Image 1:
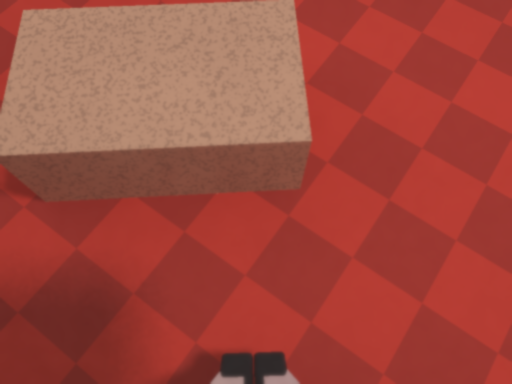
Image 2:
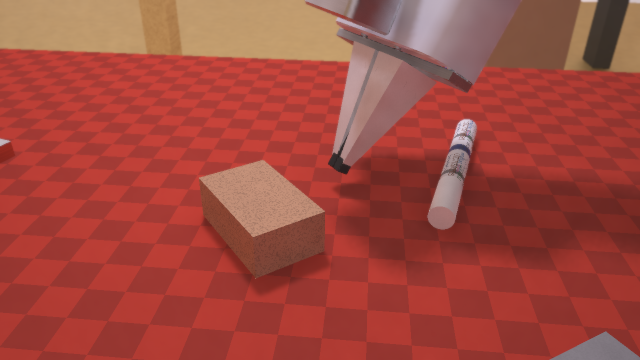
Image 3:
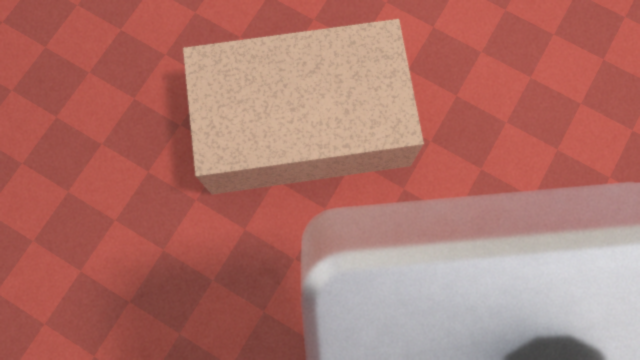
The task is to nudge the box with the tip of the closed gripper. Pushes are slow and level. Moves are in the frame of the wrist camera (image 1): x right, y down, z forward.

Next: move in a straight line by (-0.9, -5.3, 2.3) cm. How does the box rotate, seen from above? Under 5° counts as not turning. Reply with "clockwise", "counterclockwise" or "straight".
counterclockwise

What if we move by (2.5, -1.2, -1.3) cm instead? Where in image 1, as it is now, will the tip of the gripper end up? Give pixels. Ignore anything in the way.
(391, 333)
